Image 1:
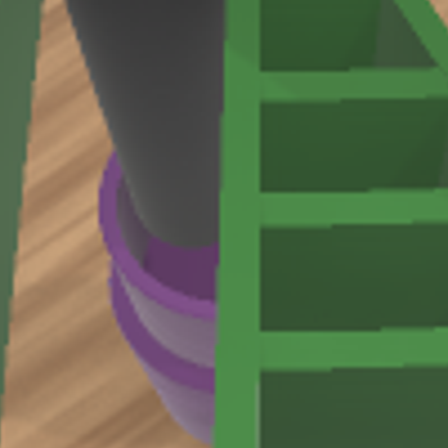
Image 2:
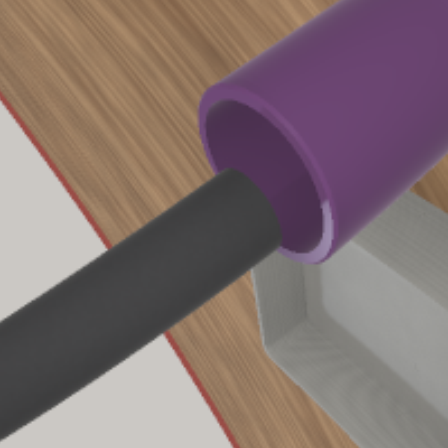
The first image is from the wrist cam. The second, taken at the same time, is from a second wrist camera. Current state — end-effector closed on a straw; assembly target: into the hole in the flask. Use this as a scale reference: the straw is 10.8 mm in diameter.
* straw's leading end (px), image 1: x=192, y=193
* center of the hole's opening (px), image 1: x=222, y=202
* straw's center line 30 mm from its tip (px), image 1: x=169, y=78
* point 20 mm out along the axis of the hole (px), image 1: x=214, y=136
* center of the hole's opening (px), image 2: x=261, y=178
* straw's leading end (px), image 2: x=250, y=209
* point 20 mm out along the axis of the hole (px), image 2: x=122, y=277
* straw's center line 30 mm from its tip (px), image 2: x=31, y=361
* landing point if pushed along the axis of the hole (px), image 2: x=266, y=197
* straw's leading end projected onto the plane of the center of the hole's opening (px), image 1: x=194, y=201
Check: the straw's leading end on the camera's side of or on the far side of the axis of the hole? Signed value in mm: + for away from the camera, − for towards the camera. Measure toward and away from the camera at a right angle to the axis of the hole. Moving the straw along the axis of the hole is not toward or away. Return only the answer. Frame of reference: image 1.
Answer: 0.5
